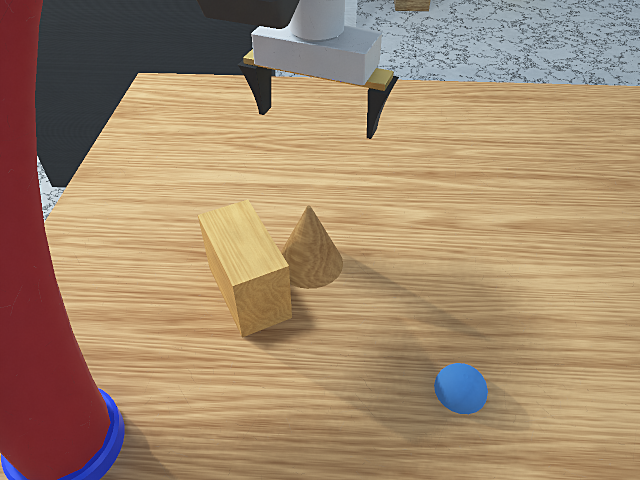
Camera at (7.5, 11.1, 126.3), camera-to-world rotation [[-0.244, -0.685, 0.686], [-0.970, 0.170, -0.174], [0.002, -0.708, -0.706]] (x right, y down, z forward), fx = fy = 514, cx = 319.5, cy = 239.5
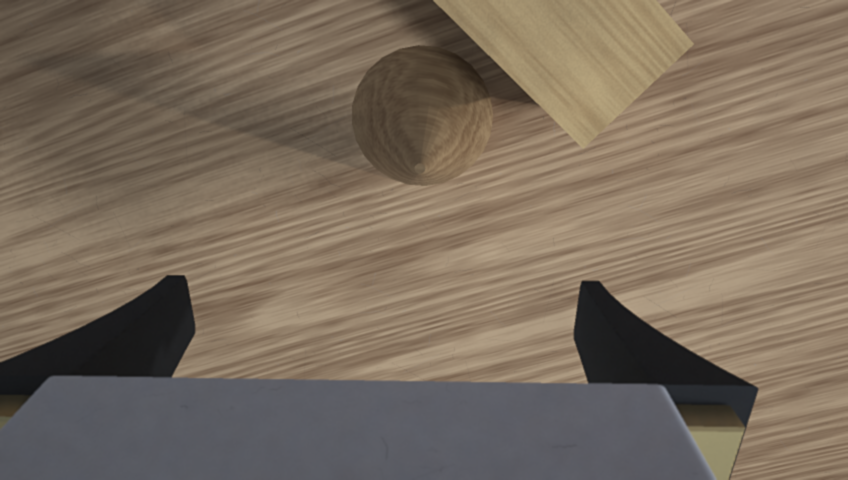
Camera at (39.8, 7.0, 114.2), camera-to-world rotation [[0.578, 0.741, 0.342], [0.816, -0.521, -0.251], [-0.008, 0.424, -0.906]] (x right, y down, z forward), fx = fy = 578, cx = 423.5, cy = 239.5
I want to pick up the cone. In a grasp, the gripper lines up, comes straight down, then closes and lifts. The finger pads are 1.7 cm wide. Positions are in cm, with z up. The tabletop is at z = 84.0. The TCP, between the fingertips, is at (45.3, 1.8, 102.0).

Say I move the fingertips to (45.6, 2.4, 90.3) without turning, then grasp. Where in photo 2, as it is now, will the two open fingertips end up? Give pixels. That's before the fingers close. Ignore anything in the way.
(307, 159) and (528, 162)

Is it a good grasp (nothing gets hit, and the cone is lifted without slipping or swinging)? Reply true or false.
true
